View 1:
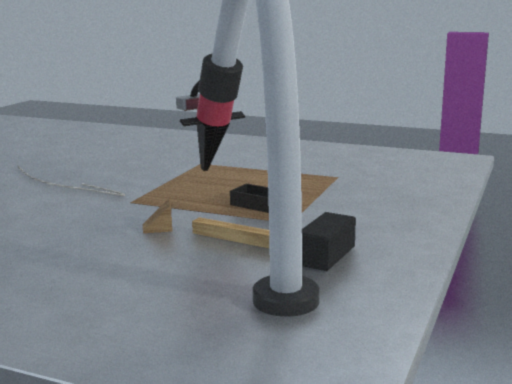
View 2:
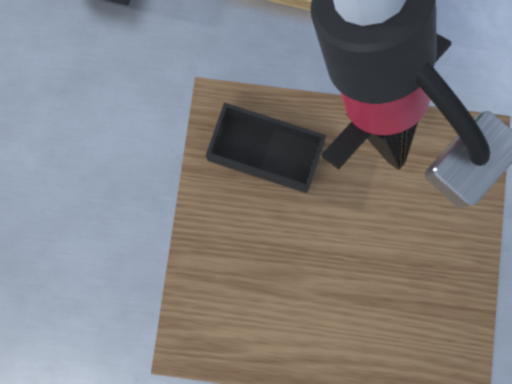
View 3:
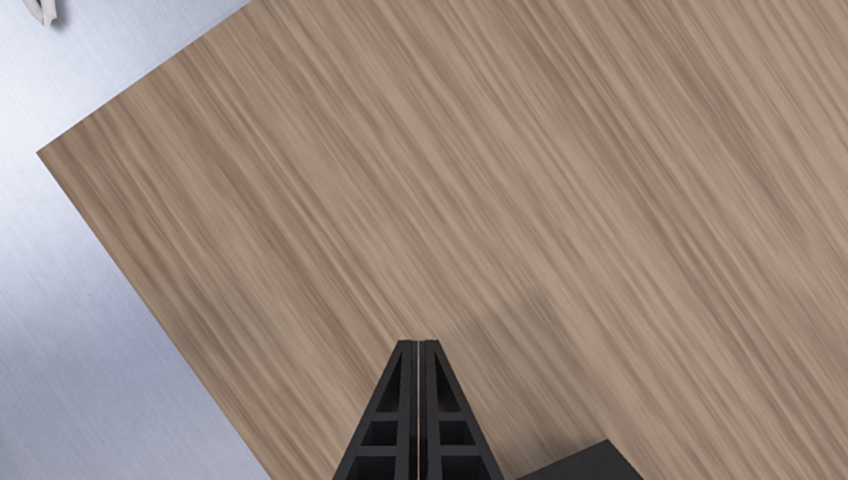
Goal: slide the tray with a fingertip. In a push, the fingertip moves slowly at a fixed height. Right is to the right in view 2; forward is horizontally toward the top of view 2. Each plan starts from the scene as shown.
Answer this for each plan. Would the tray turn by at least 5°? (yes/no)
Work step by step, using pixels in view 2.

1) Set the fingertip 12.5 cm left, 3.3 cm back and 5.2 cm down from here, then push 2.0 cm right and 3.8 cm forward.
Center of mass: [265, 149]
Path: [261, 204] to [280, 167]
Looking along the push, its line passes 2.2 cm right of the center of mass.
Pushing on the right turns it counterclockwise.
Answer: yes

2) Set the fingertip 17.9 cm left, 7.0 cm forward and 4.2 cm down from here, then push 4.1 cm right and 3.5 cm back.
Center of mass: [265, 149]
Path: [207, 103] to [248, 136]
Looking along the push, its line passes 0.2 cm right of the center of mass.
That leaves almost no lever to turn it.
Answer: no
